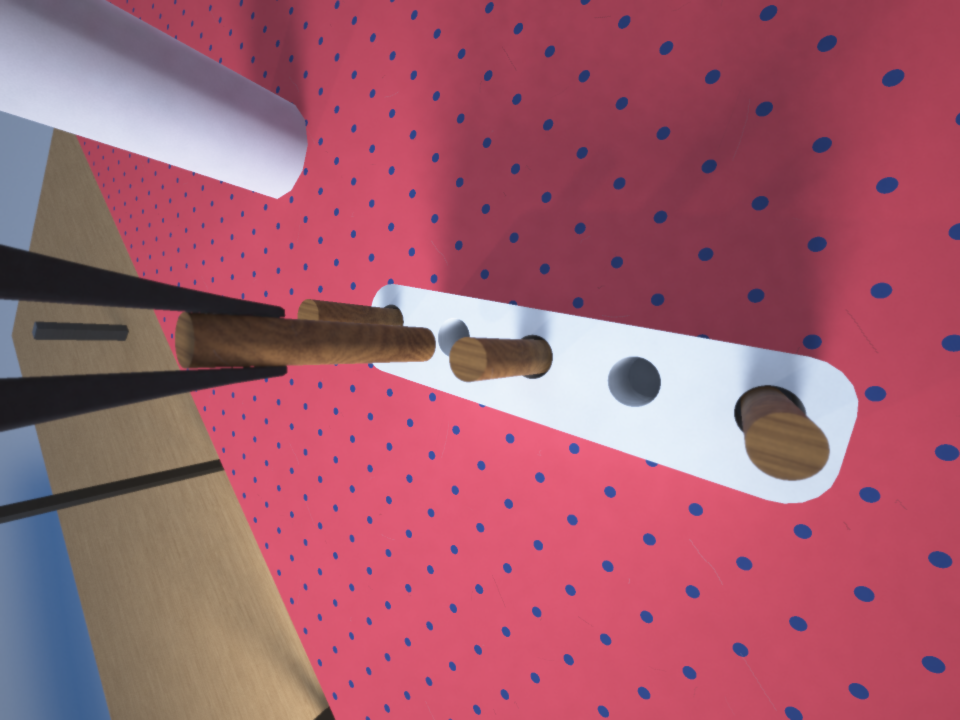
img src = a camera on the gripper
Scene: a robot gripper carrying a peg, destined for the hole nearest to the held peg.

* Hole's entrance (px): x=453, y=337
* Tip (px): x=423, y=344
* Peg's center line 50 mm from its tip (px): x=286, y=342
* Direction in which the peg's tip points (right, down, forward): [0.61, -0.02, 0.79]
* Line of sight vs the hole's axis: 36°
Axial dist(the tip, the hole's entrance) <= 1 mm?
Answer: No
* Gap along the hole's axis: 21 mm
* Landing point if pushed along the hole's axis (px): x=457, y=344
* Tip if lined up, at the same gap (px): x=419, y=336
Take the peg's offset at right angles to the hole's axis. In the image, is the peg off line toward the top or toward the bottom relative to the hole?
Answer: Toward the bottom
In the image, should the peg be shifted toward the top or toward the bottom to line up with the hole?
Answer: Toward the top
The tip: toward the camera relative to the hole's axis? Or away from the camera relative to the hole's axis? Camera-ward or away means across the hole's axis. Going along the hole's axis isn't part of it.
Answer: Toward
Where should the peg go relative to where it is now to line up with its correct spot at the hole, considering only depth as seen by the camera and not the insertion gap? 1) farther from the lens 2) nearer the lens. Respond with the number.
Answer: 1
